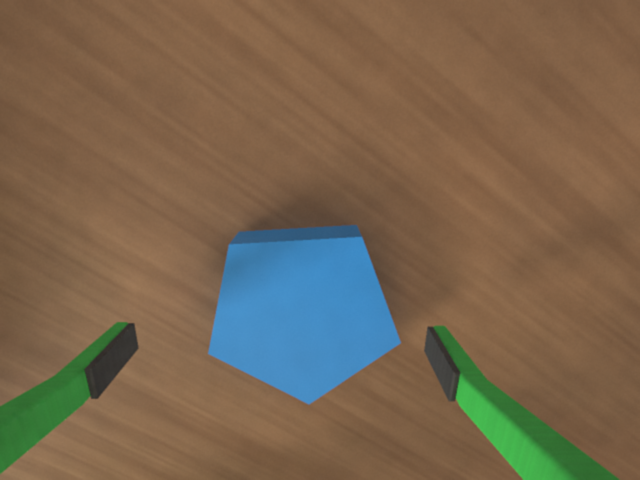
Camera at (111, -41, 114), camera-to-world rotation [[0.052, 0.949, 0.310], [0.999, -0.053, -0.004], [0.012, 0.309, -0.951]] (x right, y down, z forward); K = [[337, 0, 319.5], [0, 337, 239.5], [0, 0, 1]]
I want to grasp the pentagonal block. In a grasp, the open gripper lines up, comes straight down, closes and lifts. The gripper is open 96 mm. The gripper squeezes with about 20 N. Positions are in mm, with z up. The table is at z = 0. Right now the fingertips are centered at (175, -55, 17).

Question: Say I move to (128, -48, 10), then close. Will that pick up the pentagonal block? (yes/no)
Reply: no

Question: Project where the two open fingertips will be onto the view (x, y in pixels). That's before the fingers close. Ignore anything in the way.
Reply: (139, 188) and (449, 194)
